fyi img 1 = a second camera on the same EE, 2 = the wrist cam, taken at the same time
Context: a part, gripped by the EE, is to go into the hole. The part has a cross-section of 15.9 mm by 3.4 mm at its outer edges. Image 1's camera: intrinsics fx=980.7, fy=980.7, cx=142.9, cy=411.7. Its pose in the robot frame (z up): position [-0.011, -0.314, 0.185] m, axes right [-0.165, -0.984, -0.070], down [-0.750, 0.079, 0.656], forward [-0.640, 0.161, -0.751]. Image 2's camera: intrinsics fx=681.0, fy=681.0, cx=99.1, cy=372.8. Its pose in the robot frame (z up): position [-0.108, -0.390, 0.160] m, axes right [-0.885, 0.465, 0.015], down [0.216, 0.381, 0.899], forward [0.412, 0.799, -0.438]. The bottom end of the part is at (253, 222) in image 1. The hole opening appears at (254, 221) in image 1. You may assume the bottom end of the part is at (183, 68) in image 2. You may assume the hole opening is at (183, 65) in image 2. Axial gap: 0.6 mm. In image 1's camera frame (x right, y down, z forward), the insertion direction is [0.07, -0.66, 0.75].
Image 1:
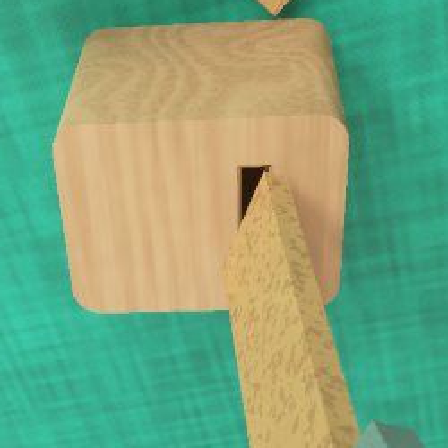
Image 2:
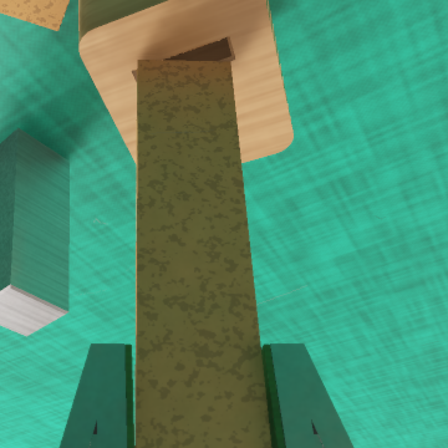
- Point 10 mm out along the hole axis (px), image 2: (187, 107)
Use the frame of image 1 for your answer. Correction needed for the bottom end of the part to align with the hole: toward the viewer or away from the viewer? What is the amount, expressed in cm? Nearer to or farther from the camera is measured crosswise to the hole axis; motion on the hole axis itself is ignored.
0.0 cm
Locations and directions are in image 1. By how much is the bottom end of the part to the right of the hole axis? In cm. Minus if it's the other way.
0.0
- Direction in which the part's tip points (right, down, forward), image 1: [-0.02, -0.64, 0.77]
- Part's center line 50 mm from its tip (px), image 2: (194, 301)
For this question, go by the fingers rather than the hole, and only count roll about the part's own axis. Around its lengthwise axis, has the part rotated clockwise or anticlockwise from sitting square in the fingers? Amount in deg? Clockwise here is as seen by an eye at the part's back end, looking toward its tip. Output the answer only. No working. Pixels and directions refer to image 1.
0°
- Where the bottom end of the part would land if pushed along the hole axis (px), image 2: (182, 66)
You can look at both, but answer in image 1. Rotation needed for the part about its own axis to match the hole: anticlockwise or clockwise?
Anticlockwise
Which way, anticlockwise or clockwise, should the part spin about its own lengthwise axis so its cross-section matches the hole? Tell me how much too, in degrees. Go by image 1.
Anticlockwise, 23°
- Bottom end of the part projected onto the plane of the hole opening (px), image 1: (253, 220)
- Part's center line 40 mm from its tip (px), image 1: (291, 399)
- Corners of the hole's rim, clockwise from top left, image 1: (240, 169), (269, 168), (268, 269), (241, 270)
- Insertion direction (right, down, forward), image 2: [-0.02, -0.90, 0.44]
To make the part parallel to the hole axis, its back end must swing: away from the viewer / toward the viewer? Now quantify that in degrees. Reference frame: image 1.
Away, 1°
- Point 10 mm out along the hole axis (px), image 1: (256, 258)
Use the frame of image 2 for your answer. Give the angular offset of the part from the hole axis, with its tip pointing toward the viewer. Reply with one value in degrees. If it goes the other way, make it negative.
-5
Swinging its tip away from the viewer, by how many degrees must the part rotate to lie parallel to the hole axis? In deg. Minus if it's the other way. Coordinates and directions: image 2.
-5
